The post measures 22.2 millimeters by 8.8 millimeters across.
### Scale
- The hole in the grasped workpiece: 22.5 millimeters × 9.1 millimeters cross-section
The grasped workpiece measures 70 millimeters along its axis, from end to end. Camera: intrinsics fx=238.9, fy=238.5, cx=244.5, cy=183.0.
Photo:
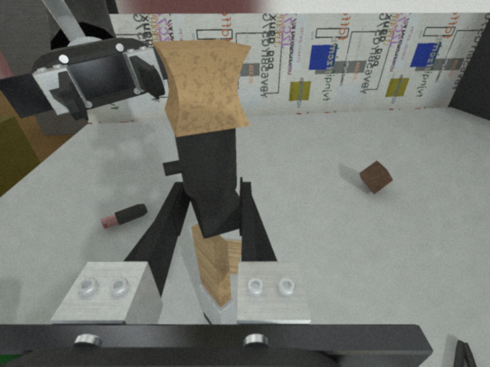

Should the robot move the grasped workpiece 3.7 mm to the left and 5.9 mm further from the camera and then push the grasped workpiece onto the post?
No. Turn the grasped workpiece 18.9° anticlockwise, as seen from its tail end. Then make that move, and push it straight on.
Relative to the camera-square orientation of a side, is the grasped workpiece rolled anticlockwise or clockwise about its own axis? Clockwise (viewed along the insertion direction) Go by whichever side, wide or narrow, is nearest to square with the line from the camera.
Anticlockwise
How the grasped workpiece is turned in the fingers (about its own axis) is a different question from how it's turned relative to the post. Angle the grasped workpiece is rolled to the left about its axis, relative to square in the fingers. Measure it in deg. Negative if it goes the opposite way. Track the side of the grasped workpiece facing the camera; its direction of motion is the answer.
-22.1
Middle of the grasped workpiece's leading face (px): (213, 212)
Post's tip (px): (208, 231)
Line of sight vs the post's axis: 45.0°
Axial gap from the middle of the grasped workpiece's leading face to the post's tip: 18.1 mm
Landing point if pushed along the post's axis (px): (216, 238)
